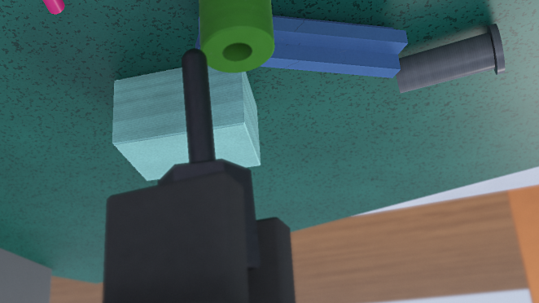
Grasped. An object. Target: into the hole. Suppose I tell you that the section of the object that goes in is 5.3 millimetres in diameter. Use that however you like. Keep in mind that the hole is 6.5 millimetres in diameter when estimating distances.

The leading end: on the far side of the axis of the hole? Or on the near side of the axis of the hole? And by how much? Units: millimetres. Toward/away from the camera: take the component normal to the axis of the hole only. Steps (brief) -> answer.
Leading end at [193, 50], hole at [237, 52]
Gap along the axis ≈ 2.8 mm
Pushed straight in, it lands at [193, 39]
Its miss has a component of 16.3 px to the near side
Scale that way ≈ 2.96 px/mm
Offset = 16.3 / 2.96 = 5.5 mm
=> 5.5 mm to the near side

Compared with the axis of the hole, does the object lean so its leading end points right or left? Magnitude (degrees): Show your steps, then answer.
Leading end at [193, 50]
20 mm back along its center line: [200, 140]
If it were straight, that would be at [195, 136]
The difference has a component of 4.6 px right
At about 5.07 px/mm, that's 4.6 / 5.07 = 0.9 mm
Its tail end leans asin(0.9 / 20) = 3° that way, so its leading end points left
=> 3° left

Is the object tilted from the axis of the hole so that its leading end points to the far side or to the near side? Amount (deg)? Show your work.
If it were straight, the object would be seen about 53° from end-on
It's seen about 59° from end-on
Its tail end leans 59 - 53 = 6° to the far side, so its leading end points to the near side
=> 6° to the near side

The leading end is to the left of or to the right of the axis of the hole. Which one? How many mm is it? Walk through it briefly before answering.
Leading end at [193, 50], hole at [237, 52]
Gap along the axis ≈ 2.8 mm
Pushed straight in, it lands at [193, 39]
Its miss has a component of 43.7 px left
Scale that way ≈ 4.71 px/mm
Offset = 43.7 / 4.71 = 9.3 mm
=> 9.3 mm left

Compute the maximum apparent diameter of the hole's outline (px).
30

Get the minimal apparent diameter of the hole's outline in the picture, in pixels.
18

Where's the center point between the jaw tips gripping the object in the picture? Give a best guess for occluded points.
[205, 211]

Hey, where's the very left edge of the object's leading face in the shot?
[187, 51]

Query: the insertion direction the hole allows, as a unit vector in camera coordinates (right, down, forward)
[-0.01, -0.94, 0.33]

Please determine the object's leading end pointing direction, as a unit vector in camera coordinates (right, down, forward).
[-0.06, -0.97, 0.23]

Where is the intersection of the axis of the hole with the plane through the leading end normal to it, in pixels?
[237, 63]
